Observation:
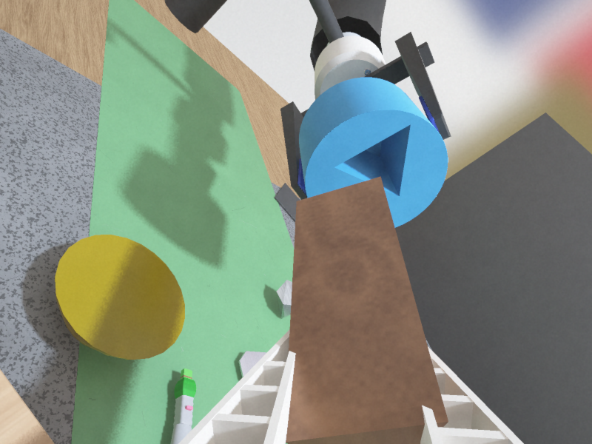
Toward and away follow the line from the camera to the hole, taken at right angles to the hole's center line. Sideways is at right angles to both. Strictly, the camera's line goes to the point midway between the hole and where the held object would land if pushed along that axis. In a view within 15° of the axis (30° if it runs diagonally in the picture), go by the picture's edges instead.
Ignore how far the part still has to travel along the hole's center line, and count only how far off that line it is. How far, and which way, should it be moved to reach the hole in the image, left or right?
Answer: 24.1 mm right
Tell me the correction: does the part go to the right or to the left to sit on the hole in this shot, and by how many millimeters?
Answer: To the right, 24.1 millimeters
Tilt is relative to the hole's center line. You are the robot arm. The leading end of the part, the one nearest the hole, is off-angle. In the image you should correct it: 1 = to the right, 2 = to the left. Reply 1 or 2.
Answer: 2
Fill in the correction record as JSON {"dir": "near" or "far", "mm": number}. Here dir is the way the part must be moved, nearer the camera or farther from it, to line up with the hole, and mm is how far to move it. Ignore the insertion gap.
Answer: {"dir": "far", "mm": 11.0}
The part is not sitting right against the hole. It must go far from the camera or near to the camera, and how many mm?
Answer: Far from the camera, by 11.0 mm.
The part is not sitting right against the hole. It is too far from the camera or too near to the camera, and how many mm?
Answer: Too near to the camera, by 11.0 mm.
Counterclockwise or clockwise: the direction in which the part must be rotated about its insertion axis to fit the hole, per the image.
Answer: counterclockwise
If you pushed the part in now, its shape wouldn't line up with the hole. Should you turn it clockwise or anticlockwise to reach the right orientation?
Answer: Turn it anticlockwise.
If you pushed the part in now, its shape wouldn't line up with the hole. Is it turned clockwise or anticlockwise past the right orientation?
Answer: It's turned clockwise past it.
